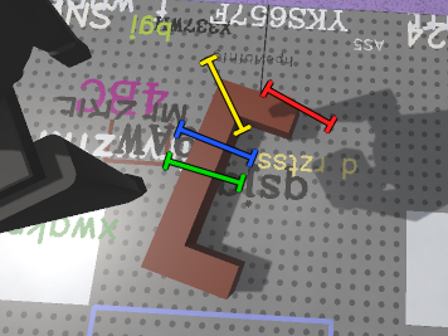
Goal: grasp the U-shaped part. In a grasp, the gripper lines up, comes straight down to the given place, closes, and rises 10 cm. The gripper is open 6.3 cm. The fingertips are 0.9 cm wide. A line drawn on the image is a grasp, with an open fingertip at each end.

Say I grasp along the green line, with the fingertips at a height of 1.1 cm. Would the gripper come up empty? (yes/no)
no
